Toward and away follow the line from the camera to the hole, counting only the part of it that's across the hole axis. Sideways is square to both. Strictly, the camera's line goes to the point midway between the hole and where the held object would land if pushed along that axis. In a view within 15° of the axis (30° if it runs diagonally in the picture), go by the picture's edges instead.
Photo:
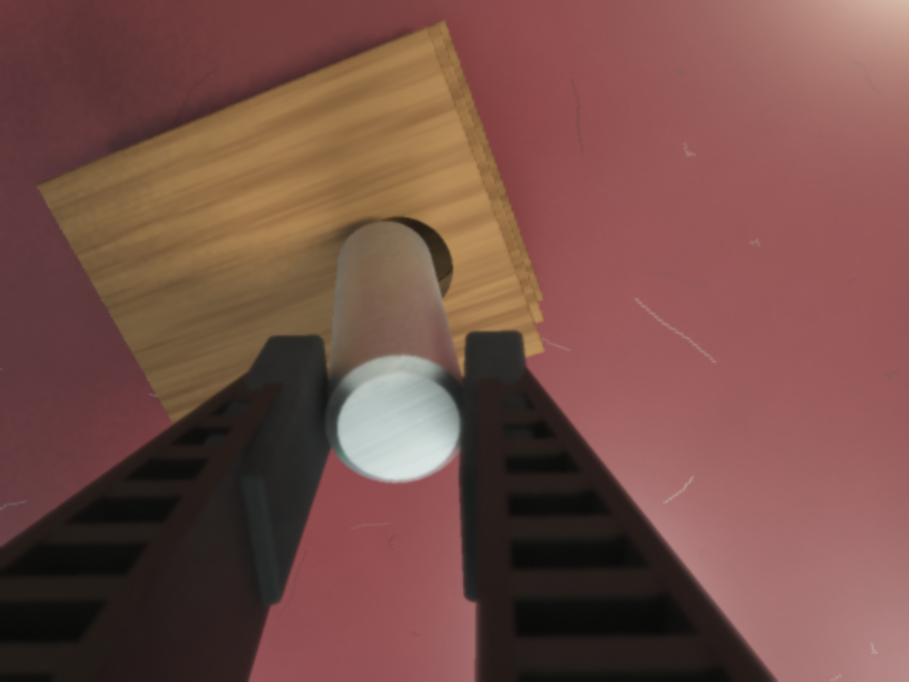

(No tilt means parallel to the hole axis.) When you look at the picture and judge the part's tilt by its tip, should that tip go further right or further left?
The tip should go further right.

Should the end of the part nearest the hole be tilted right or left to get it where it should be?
right

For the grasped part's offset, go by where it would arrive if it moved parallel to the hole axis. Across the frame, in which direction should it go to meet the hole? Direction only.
right
